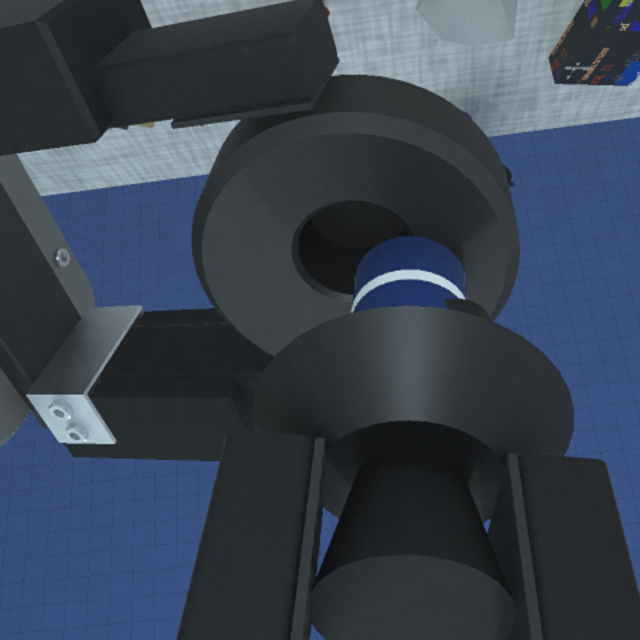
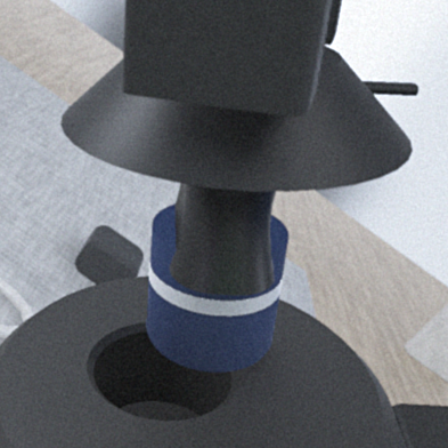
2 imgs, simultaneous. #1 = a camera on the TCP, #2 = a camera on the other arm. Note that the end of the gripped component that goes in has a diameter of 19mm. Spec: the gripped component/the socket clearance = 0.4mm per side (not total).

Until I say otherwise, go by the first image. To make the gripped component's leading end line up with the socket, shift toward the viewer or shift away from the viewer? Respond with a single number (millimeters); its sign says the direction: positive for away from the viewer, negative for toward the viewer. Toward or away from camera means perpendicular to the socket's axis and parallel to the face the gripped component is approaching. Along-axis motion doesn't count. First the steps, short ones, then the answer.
The first image: tip at (409, 278), socket at (354, 254)
The second image: tip at (208, 333), socket at (162, 366)
Let g be the gap along the axis, d the offset away from the first image's camera, and s the offset to the right in the first image
s ≈ 9.7 mm
In the first image it looks 3.3 mm out along the axis: 0.6 g + 0.8 d - 0.05 s = 3.3
In the second image it looks 5.4 mm out along the axis: 0.78 g - 0.13 d + 0.61 s = 5.4
Solving: g = 0.1 mm, d = 4.6 mm
=> -4.6
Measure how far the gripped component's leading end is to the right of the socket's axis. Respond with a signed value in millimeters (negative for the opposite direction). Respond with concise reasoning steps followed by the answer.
Tip at (409, 278), socket at (354, 254)
Gap along the axis ≈ 0.2 mm
Pushed straight in, it lands at (409, 278)
Its miss has a component of 56.4 px to the right
Scale that way ≈ 5.83 px/mm
Offset = 56.4 / 5.83 = 9.7 mm
=> 9.7
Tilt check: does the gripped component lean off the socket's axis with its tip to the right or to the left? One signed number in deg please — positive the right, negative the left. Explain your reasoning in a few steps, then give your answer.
Tip at (409, 278)
50 mm back along its center line: (410, 536)
If it were straight, that would be at (410, 536)
The difference has a component of 0.3 px to the right
At about 8.36 px/mm, that's 0.3 / 8.36 = 0.0 mm
Its back end leans asin(0.0 / 50) = 0° that way
=> 0
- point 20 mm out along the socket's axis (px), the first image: (346, 333)
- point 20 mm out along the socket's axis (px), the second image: (171, 241)
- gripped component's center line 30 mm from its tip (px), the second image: (228, 147)
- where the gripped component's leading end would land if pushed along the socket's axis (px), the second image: (208, 334)
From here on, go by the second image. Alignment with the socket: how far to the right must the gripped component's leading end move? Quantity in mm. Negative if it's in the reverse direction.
-6.2
